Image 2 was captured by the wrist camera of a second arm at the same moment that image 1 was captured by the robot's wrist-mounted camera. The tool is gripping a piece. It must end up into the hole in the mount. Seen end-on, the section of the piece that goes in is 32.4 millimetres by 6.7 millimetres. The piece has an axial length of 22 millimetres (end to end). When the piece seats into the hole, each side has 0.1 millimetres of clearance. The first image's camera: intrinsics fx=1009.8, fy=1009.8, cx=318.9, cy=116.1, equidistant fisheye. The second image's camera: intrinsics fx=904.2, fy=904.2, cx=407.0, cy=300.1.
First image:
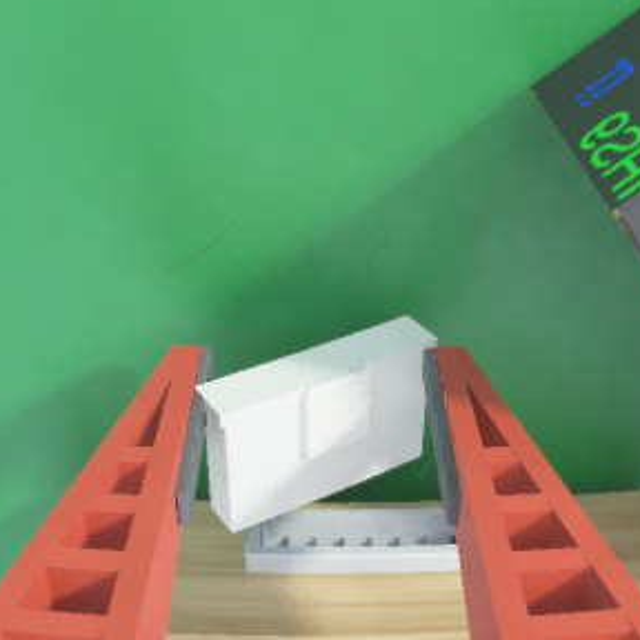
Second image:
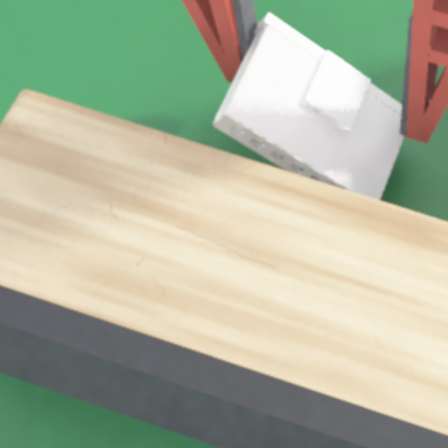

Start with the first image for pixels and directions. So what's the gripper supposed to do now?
Swing the piece's rear end 2° away from the camera, pivoting on its leading end. Roll it 32° clockwise, as seen from its rear end. Move the piece 8 mm right and 1 mm toward the camera. Then slide it straight in.
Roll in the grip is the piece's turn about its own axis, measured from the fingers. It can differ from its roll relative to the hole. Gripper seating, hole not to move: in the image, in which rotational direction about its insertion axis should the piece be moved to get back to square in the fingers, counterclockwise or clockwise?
Clockwise
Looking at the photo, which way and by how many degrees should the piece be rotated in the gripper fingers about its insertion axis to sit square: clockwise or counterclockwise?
clockwise, 32°
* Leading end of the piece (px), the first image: (319,481)
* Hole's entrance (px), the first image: (370,531)
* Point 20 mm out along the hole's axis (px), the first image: (374,425)
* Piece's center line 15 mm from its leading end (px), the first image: (320,401)
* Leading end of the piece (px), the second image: (296,168)
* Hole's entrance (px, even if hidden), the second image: (318,217)
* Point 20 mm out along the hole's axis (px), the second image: (356,126)
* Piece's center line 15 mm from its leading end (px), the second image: (325,101)
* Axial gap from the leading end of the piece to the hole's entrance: 9 mm
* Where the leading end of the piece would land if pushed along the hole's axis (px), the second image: (278,208)
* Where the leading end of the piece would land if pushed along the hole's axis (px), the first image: (319,525)
